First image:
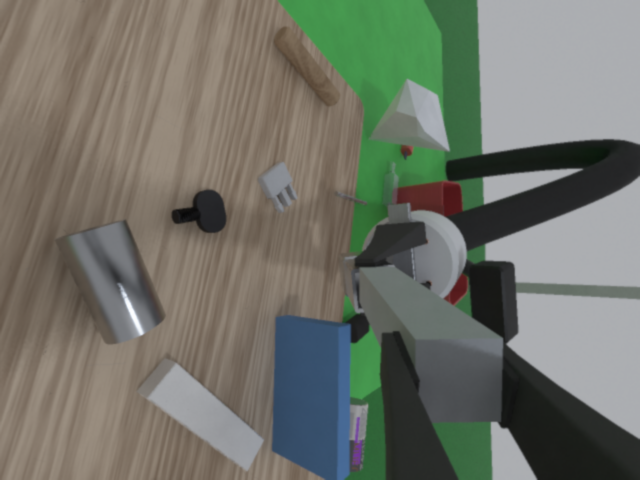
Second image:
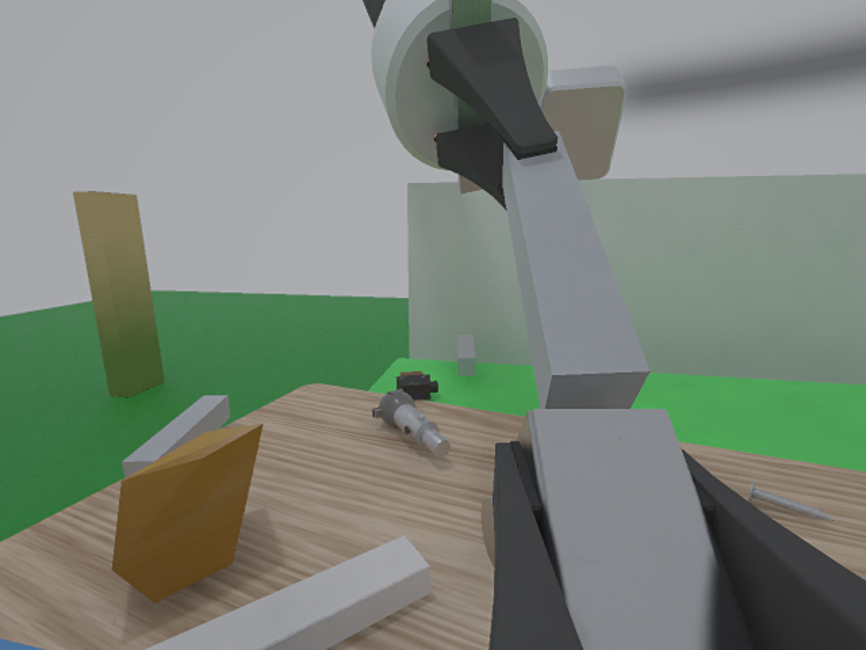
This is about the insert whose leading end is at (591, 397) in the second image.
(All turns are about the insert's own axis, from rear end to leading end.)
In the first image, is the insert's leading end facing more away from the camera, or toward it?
Away
